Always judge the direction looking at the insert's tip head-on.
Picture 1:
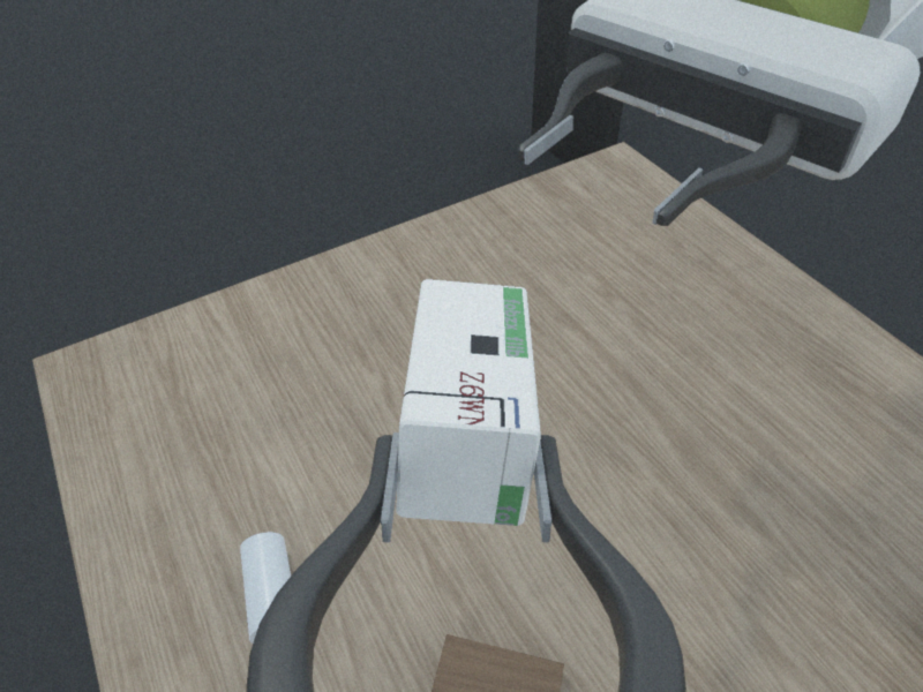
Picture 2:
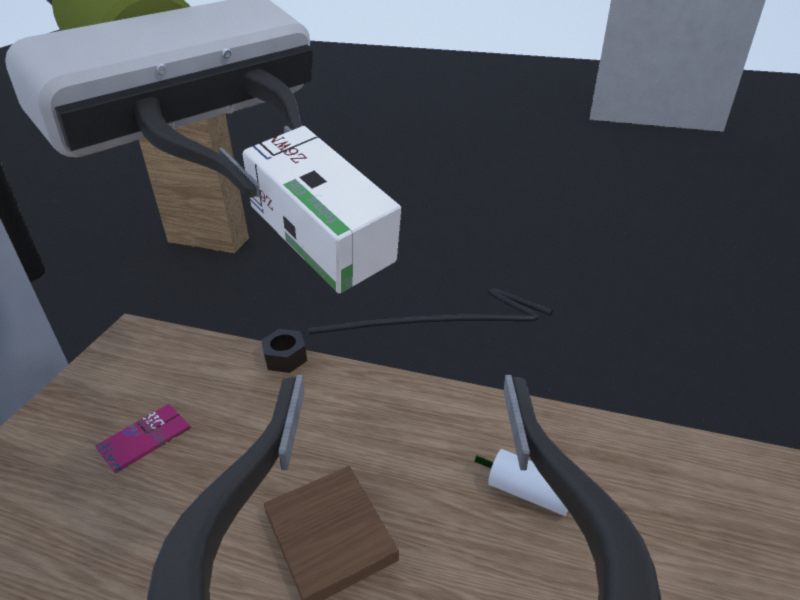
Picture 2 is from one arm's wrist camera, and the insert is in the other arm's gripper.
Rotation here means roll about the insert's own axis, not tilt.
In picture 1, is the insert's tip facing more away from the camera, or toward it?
Away
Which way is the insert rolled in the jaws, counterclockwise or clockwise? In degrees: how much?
5° counterclockwise
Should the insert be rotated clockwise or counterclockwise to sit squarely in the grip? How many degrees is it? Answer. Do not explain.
5° clockwise
